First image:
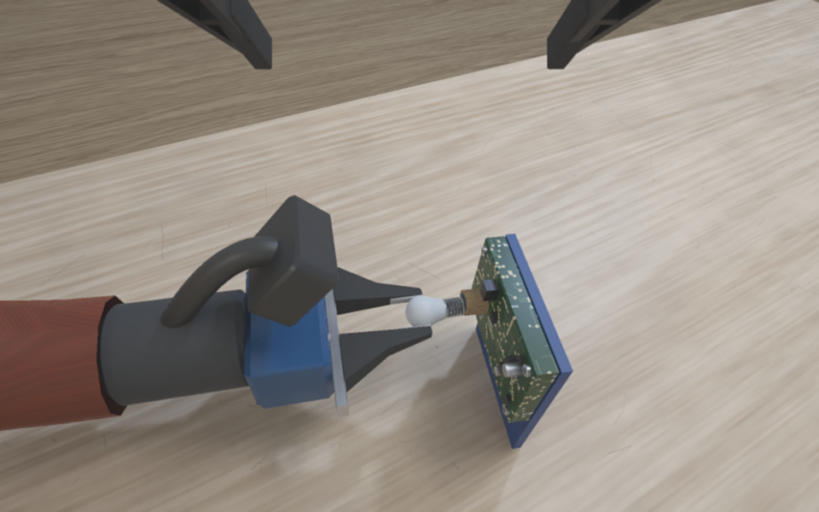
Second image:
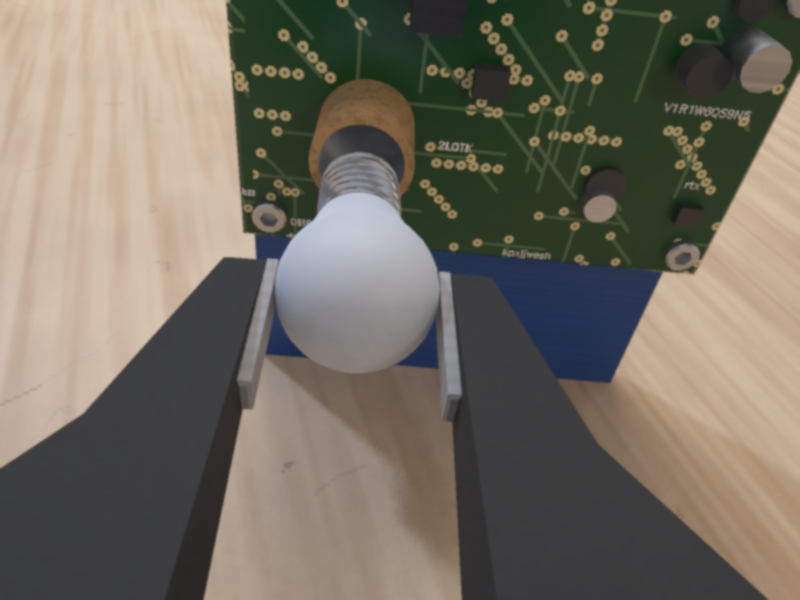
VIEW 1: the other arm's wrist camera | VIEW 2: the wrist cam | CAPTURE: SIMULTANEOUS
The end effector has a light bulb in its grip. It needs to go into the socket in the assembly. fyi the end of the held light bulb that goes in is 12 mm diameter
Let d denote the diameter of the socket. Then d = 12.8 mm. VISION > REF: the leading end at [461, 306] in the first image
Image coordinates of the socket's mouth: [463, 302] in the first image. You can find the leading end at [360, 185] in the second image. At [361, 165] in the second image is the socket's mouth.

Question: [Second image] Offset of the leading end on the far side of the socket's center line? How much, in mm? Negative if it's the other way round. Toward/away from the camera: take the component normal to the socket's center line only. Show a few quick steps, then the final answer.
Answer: The second image: leading end at [360, 185], socket at [361, 165]
The first image: leading end at [461, 306], socket at [463, 302]
Let g be the gap along the axis, d the offset away from the second image's camera, and s the offset to the right in the second image
s ≈ 0.1 mm
In the second image it looks 3.1 mm out along the axis: 0.48 g + 0.88 d = 3.1
In the first image it looks 1.2 mm out along the axis: 0.96 g + 0.23 d - 0.13 s = 1.2
Solving: g = 0.5 mm, d = 3.3 mm
Final answer: 3.3

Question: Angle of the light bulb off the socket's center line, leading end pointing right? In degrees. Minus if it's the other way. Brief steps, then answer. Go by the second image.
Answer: Leading end at [360, 185]
30 mm back along its center line: [357, 320]
If it were straight, that would be at [342, 319]
The difference has a component of 14.7 px right
At about 8.77 px/mm, that's 14.7 / 8.77 = 1.7 mm
Its back end leans asin(1.7 / 30) = 3° that way, so its leading end points left
Final answer: -3

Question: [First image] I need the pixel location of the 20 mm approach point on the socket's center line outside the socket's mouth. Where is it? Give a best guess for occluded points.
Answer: [430, 306]

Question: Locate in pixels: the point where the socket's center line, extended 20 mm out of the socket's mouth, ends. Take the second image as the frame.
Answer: [351, 243]

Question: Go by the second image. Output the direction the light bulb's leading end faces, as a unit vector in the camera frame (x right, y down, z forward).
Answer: [-0.04, -0.65, 0.76]

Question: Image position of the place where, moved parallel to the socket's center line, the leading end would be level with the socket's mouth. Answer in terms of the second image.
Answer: [360, 184]

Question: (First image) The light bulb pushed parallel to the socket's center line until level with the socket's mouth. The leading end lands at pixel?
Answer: [462, 305]

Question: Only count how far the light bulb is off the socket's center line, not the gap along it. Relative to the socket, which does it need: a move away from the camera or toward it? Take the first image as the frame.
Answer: toward
